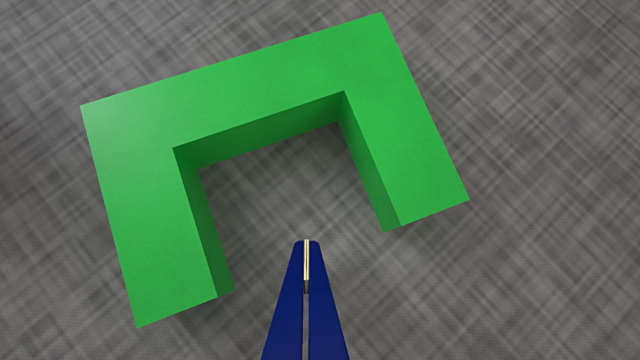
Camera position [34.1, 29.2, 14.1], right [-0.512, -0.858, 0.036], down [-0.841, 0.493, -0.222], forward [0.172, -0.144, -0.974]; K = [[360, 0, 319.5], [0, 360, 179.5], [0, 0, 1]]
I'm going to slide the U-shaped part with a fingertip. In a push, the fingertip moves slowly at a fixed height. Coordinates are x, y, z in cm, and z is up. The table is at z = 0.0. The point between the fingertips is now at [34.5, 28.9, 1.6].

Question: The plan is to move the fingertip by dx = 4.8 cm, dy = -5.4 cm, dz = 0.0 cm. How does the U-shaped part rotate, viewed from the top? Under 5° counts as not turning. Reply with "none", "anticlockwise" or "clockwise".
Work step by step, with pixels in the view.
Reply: The push goes from [306, 246] to [364, 66].
In the view, it goes mostly up.
The center of mass is at [270, 145].
The push's line passes right of the center of mass.
Pushing up, right of the center of mass, turns it counterclockwise.
Answer: anticlockwise

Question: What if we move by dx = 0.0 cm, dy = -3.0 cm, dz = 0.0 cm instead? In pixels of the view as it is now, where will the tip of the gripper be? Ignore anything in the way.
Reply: [379, 202]

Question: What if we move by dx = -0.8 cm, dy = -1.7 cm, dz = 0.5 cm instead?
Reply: [364, 240]

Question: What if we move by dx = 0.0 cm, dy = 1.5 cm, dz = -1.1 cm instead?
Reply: [272, 268]
